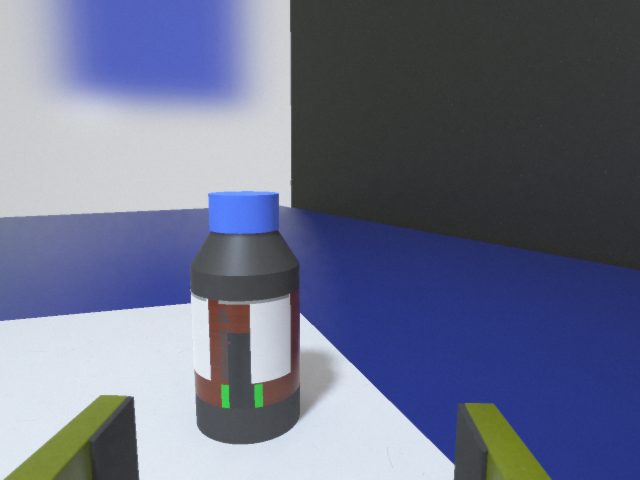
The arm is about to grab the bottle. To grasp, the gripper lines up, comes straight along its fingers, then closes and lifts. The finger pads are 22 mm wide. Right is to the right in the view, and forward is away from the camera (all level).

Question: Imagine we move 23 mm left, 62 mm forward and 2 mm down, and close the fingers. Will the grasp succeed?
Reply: No
